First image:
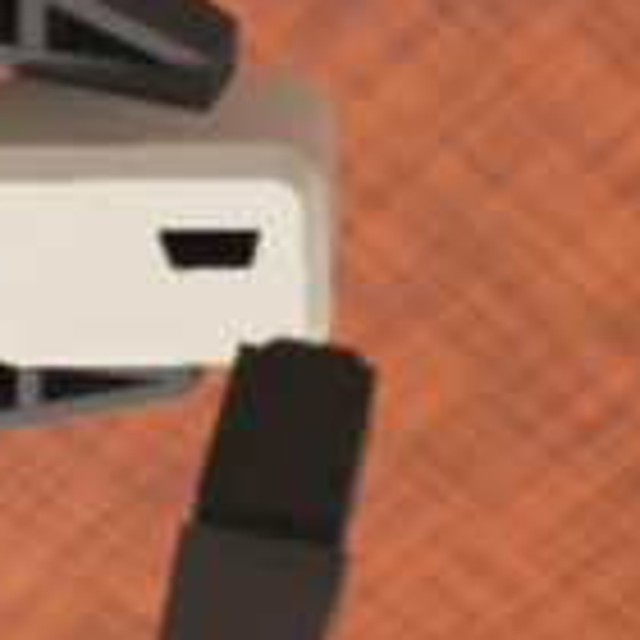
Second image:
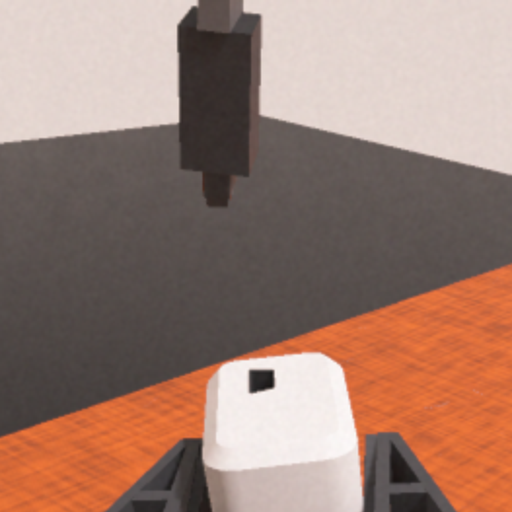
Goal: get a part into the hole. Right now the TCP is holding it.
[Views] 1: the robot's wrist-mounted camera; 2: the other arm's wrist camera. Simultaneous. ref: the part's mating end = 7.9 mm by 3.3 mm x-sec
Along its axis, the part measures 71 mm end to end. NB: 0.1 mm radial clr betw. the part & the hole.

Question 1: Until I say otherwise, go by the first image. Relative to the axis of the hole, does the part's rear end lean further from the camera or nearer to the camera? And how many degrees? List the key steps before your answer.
If it were straight, the part would be seen about 28° from end-on
It's seen about 39° from end-on
Its rear end leans 39 - 28 = 11° further from the camera, so its tip points nearer to the camera
So: 11° further
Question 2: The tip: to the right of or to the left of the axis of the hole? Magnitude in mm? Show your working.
Tip at x=315, y=355, hole at x=210, y=249
Gap along the axis ≈ 21.3 mm
Pushed straight in, it lands at x=327, y=221
Its miss has a component of 113.2 px to the right
Scale that way ≈ 12.87 px/mm
Offset = 113.2 / 12.87 = 8.8 mm
So: 8.8 mm right
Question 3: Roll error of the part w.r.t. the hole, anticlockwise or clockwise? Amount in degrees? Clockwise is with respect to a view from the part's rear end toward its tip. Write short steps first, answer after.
Across its tip, its midline runs from x=276, y=348 to x=355, y=363
Matched to the hole, that would run from x=276, y=353 to x=355, y=358
So it's rolled about 8° clockwise
So: 8° clockwise
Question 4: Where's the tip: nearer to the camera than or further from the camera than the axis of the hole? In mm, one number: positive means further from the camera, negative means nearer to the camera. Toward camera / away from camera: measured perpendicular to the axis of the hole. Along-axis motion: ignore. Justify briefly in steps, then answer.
The first image: tip at x=315, y=355, hole at x=210, y=249
The second image: tip at x=220, y=199, hole at x=261, y=379
Let g be the gap along the axis, d the offset away from the first image's camera, and s the offset to the right in the first image
s ≈ 8.8 mm
In the first image it looks 5.7 mm out along the axis: 0.45 g + 0.89 d - 0.05 s = 5.7
In the second image it looks 23.3 mm out along the axis: 0.92 g - 0.08 d + 0.39 s = 23.3
Solving: g = 21.3 mm, d = -3.9 mm
So: -3.9
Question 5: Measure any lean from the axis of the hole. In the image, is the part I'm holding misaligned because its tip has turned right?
Yes
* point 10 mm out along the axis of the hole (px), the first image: x=200, y=310
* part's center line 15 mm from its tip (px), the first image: x=279, y=495
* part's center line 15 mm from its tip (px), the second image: x=220, y=76
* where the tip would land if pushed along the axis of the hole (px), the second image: x=244, y=354
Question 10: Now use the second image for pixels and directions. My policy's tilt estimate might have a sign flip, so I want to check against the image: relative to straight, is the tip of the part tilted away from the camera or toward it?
The tip is tilted away from the camera.
